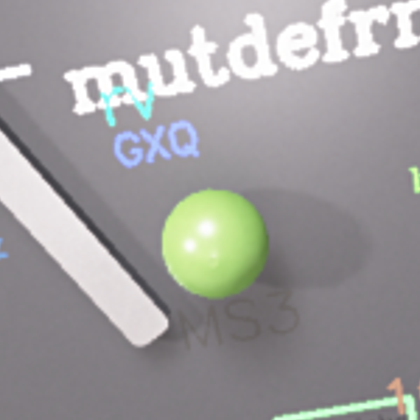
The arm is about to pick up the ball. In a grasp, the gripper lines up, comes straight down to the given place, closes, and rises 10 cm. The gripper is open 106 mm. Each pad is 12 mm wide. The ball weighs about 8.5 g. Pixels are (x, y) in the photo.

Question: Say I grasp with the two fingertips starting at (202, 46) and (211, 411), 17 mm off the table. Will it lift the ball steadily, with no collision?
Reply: Yes
